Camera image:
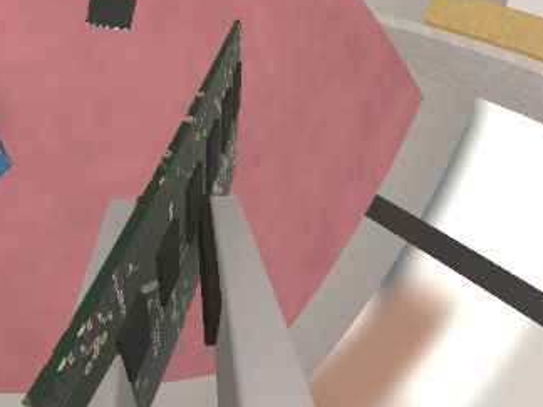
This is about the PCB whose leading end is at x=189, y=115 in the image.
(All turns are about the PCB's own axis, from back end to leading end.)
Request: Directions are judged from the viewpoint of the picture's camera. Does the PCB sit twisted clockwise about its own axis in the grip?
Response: Yes
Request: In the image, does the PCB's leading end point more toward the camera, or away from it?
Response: Toward
